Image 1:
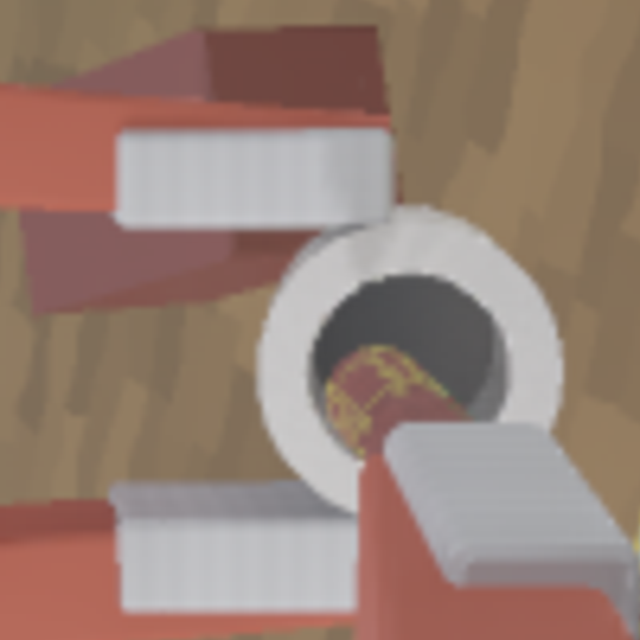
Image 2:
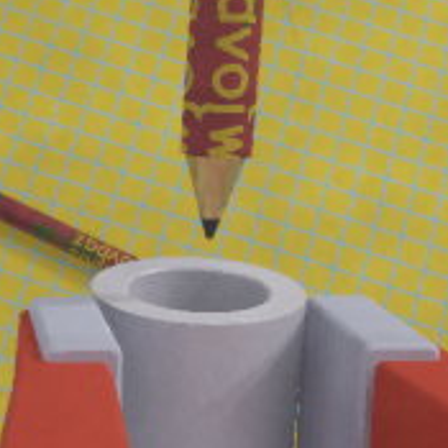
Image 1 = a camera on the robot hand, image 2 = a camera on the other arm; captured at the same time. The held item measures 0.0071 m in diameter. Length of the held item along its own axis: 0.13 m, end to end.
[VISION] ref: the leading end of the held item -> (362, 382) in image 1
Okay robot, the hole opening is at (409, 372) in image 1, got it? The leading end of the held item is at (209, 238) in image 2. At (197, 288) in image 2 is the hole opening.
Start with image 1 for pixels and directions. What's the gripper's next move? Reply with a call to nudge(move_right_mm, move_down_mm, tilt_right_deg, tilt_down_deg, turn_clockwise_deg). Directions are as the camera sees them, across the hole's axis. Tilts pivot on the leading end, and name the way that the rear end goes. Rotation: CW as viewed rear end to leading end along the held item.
nudge(3.5, -0.2, -6, -2, 0)
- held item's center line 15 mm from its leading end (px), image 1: (388, 410)
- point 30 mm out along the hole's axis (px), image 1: (419, 412)
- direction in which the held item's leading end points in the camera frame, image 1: [-0.02, -0.13, 0.99]
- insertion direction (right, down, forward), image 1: [0.08, -0.09, 0.99]
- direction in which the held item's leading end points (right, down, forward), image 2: [-0.04, 0.98, 0.20]
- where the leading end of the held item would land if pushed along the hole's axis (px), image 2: (205, 299)
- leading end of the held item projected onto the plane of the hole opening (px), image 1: (362, 374)
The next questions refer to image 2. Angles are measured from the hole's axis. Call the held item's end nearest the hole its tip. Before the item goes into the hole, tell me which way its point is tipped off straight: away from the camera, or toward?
Toward
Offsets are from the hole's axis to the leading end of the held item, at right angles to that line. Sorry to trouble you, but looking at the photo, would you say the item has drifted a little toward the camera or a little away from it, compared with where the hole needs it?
toward
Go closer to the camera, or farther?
Farther.
